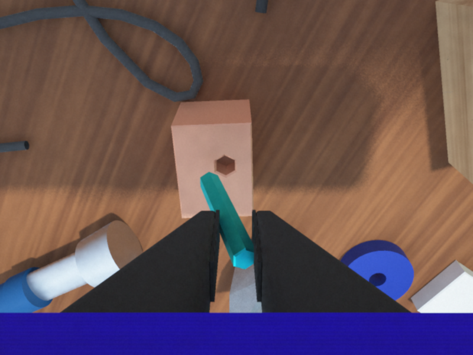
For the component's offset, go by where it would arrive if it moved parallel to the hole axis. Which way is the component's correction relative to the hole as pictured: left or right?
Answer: Right
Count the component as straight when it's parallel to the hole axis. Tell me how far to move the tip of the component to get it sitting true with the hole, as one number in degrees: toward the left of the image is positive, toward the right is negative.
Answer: -16°
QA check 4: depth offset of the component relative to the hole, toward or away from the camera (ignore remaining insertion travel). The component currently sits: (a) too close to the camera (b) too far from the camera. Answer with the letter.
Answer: b
